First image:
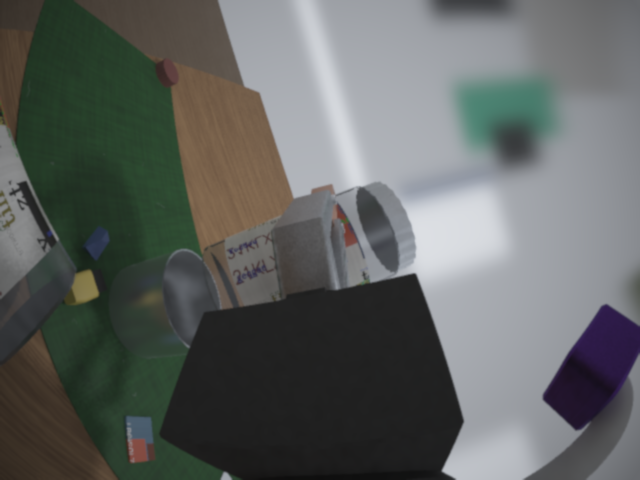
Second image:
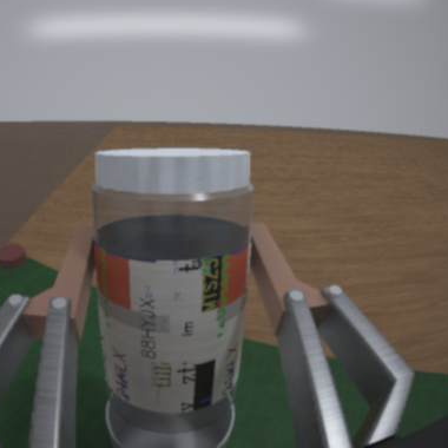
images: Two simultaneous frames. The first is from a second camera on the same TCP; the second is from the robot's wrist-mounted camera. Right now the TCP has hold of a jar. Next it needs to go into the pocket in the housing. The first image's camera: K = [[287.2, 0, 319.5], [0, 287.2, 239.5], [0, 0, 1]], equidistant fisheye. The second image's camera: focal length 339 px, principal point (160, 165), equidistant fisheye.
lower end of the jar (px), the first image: (224, 293)
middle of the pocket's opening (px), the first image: (195, 300)
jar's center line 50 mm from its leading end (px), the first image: (293, 265)
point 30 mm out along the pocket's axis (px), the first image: (233, 291)
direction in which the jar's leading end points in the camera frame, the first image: [-0.92, 0.38, -0.12]
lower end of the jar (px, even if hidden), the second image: (171, 390)
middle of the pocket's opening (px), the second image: (170, 410)
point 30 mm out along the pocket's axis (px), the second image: (171, 382)
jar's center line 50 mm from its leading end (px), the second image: (172, 311)
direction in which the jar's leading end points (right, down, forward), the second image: [0.01, 1.00, 0.09]
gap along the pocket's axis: 23.0 mm
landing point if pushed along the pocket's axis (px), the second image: (170, 410)
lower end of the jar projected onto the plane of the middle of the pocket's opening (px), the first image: (195, 300)
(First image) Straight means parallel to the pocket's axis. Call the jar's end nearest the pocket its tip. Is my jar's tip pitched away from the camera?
No.
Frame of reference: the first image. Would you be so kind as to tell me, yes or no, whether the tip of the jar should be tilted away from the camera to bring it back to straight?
Yes
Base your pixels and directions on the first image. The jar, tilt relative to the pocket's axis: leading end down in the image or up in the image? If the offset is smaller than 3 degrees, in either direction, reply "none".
down
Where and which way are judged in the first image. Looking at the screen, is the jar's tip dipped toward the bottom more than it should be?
Yes
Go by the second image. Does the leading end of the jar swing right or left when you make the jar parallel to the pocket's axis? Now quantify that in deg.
left, 1 degree
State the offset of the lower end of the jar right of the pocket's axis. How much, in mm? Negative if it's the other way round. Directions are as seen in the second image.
0.1
